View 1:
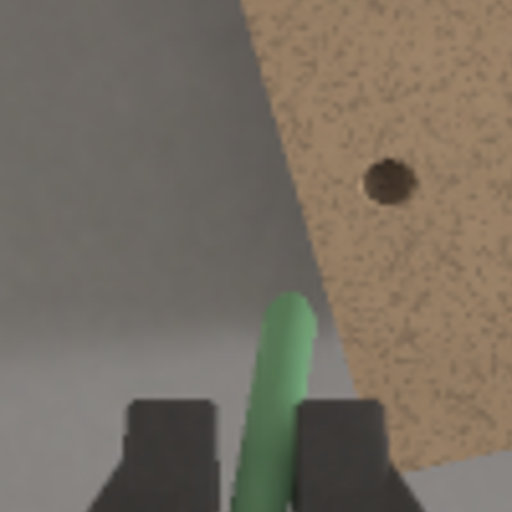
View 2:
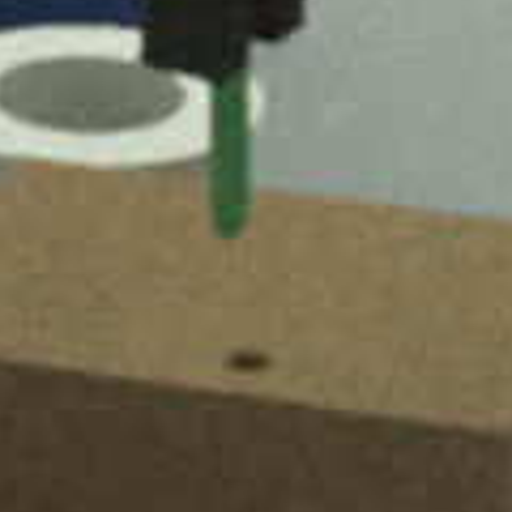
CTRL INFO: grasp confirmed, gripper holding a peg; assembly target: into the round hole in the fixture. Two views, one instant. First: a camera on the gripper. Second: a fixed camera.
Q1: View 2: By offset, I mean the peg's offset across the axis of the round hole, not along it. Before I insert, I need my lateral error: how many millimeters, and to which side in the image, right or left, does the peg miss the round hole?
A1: 2.9 mm, left
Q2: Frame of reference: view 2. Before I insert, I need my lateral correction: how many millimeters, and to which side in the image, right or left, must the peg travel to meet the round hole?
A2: 2.9 mm, right
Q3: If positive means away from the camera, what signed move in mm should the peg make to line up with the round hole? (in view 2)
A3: +8.8 mm
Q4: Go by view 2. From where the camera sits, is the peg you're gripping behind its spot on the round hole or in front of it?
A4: In front
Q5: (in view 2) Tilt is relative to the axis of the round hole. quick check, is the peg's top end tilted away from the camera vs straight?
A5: no
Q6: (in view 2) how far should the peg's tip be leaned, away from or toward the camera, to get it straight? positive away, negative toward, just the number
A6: -5°
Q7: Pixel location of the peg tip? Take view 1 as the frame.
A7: (291, 306)
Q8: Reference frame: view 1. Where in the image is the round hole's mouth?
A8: (388, 184)
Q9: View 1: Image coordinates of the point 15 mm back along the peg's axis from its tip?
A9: (276, 400)
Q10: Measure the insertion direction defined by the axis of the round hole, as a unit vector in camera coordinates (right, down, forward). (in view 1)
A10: [0.00, -0.49, 0.87]
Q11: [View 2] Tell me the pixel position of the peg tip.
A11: (228, 232)
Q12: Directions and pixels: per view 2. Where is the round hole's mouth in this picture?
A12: (248, 360)
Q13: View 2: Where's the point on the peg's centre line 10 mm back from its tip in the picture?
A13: (229, 151)
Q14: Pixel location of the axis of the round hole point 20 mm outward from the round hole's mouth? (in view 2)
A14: (257, 200)
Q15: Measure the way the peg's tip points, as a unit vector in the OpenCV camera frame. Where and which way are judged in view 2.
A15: [0.04, 0.85, 0.52]
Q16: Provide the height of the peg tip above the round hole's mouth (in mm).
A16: 20.1 mm
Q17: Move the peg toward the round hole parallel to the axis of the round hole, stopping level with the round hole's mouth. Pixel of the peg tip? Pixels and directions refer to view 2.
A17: (220, 394)
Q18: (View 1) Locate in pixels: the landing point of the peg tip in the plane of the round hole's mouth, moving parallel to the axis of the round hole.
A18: (288, 196)
